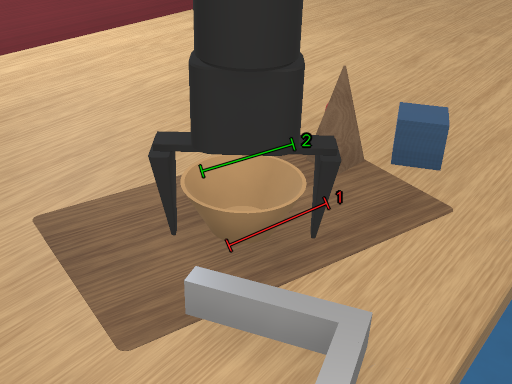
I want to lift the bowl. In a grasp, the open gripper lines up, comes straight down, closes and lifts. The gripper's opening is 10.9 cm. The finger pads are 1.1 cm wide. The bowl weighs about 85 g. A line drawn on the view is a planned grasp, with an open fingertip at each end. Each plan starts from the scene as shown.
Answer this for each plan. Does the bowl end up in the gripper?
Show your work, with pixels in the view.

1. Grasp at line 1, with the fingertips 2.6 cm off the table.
Open fingertips: (228, 245) and (326, 203)
Way in: clear.
The fingers overlap it by 2.0 cm from their tips.
They meet a corner or a slope.
That's too steep for friction to hold.
Answer: No

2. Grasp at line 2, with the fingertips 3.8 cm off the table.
Open fingertips: (201, 171) and (292, 144)
Way in: a finger hits the bowl at (198, 161).
Answer: No
